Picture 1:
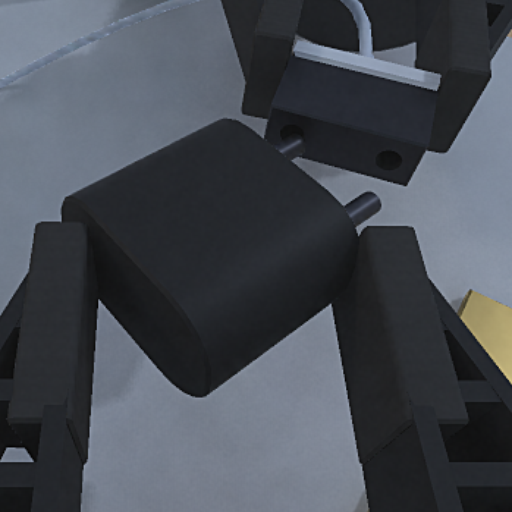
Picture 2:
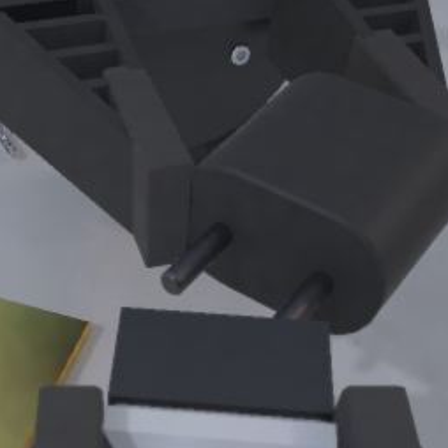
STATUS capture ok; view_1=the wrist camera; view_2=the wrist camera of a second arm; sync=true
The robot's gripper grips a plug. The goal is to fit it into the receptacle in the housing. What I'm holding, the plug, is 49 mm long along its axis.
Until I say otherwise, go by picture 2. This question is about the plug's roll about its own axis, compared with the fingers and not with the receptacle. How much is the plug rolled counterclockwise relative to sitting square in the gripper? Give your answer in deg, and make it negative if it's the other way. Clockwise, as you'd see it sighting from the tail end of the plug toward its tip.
-2
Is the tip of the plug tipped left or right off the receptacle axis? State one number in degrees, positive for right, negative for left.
-32
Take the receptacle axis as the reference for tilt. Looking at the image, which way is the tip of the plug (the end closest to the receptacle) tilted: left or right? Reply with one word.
left
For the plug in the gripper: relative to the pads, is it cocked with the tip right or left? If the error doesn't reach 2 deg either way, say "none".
Left
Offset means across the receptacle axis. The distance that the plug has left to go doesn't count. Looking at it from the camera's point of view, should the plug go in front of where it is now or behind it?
front
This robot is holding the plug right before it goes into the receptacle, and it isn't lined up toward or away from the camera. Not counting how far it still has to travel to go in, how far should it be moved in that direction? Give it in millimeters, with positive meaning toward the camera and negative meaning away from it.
+1 mm
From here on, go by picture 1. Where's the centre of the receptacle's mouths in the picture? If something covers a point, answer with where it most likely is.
[339, 147]
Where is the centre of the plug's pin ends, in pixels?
[334, 171]
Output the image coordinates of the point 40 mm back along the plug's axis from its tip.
[169, 272]
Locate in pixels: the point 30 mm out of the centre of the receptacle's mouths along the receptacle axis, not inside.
[305, 264]
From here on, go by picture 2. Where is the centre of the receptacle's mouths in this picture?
[220, 337]
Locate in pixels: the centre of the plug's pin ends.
[218, 312]
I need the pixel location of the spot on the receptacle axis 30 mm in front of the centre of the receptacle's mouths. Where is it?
[226, 209]
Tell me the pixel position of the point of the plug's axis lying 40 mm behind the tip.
[343, 178]
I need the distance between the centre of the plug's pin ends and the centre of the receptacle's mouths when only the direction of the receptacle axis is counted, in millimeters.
6 mm
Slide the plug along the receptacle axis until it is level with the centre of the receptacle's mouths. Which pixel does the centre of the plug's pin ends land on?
[217, 340]
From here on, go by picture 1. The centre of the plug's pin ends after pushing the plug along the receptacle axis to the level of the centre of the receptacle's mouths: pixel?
[340, 150]
